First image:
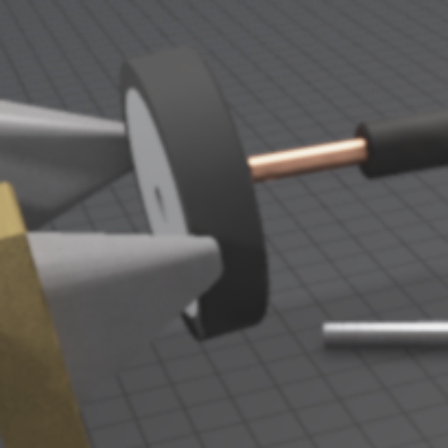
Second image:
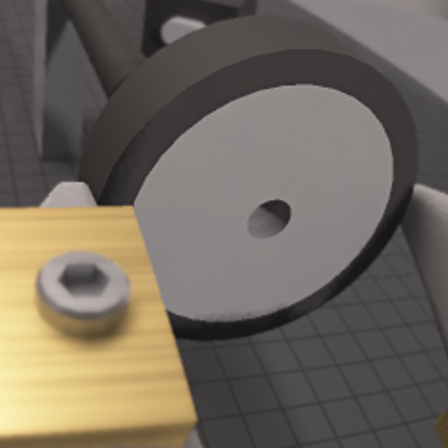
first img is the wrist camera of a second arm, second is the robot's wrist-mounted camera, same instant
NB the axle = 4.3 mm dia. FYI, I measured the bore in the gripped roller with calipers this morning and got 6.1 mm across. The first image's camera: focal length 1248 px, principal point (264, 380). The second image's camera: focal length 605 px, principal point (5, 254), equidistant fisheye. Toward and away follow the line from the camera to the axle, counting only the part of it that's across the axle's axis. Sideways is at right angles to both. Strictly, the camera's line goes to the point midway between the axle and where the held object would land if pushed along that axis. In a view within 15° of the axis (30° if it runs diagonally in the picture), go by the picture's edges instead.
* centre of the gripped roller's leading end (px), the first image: (223, 187)
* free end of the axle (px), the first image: (249, 171)
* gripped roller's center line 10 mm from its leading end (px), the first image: (163, 203)
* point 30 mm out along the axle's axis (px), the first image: (72, 201)
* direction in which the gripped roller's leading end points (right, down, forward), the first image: [0.94, -0.28, 0.19]
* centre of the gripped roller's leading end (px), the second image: (239, 171)
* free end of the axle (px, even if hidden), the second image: (169, 155)
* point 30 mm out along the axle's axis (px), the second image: (240, 296)
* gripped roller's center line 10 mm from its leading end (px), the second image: (267, 217)
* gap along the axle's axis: 6.4 mm
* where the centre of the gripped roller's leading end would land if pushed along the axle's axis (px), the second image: (223, 148)
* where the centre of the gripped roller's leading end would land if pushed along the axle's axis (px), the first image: (261, 181)
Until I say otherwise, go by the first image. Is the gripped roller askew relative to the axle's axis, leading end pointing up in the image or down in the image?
up
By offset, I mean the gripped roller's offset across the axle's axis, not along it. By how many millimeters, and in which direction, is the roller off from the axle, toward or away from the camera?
8.0 mm toward the camera
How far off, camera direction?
8.0 mm too close to the camera.
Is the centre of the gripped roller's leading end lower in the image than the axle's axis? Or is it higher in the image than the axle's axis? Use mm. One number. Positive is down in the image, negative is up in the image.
+1.9
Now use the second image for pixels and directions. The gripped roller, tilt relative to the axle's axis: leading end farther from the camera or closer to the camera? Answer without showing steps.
closer
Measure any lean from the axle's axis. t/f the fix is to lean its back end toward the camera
true
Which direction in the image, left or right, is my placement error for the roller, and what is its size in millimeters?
Right, 7.2 mm
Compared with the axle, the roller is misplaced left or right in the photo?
Right
